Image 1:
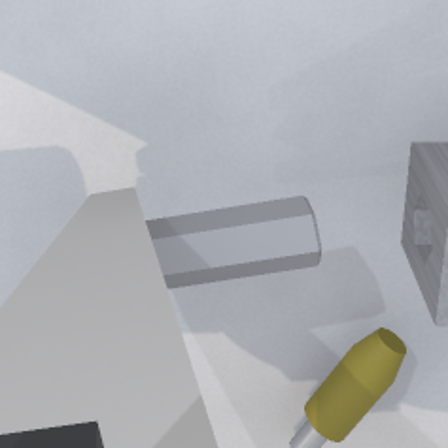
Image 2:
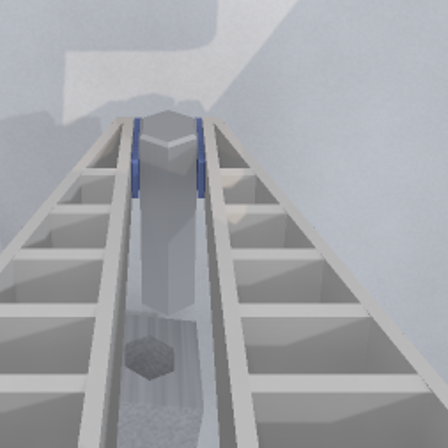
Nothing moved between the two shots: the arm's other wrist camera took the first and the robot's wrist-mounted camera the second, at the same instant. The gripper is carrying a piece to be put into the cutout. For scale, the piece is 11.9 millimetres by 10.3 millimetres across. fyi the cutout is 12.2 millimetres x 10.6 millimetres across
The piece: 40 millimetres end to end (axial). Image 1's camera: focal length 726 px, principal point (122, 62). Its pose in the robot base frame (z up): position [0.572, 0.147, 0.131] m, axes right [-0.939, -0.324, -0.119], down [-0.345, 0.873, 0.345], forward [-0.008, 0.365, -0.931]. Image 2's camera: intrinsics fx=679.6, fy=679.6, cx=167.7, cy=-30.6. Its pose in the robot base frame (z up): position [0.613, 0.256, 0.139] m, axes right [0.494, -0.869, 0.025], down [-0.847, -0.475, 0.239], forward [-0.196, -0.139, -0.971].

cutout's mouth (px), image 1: (422, 228)
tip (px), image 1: (314, 229)
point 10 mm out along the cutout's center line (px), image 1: (362, 227)
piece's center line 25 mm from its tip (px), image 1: (168, 252)
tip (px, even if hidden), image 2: (168, 293)
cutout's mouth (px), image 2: (149, 356)
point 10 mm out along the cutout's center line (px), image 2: (155, 317)
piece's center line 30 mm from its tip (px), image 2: (168, 169)
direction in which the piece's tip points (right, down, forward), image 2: [0.00, 0.94, 0.35]
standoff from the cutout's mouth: 1.9 cm
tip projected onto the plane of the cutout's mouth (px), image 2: (155, 370)
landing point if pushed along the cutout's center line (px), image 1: (428, 233)
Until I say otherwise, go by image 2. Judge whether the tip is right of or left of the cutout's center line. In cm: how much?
right, 0.2 cm
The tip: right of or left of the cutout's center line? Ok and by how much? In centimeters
right, 0.2 cm
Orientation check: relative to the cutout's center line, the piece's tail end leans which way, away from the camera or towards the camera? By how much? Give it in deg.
towards, 8 degrees
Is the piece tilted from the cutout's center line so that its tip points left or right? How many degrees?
right, 7 degrees
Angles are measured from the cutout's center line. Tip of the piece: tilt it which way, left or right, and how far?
7° to the left
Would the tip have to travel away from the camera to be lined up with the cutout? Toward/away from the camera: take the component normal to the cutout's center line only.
yes
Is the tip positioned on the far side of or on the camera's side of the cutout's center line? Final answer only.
camera's side
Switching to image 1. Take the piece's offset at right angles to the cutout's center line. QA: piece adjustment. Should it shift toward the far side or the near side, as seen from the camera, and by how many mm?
Far side, 3 mm
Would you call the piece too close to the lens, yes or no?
Yes
